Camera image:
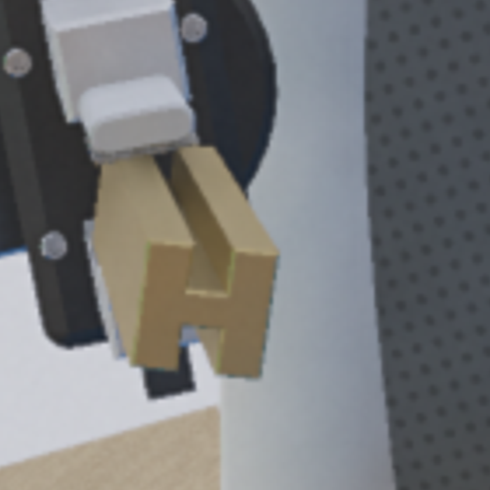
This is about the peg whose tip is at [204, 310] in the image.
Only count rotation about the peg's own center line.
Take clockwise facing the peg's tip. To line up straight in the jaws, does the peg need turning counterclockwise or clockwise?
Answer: counterclockwise
